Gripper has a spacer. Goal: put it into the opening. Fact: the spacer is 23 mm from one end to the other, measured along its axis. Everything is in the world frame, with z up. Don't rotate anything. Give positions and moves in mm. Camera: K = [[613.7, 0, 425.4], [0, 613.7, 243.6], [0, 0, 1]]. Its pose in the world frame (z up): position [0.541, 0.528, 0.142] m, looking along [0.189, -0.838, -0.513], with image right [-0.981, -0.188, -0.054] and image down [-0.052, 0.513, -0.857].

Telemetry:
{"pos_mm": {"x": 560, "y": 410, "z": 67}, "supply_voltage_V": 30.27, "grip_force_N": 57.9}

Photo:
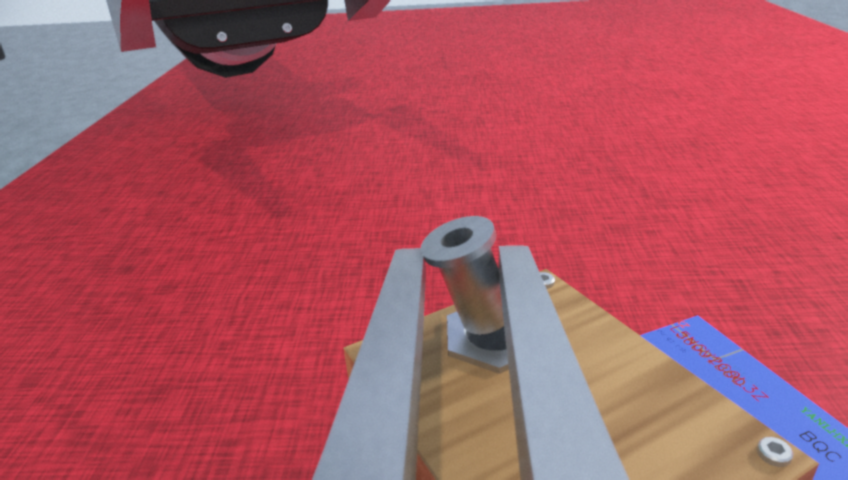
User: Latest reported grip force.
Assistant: 57.9 N
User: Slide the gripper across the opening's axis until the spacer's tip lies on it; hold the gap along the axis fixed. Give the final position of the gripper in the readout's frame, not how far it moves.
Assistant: {"x": 558, "y": 410, "z": 67}
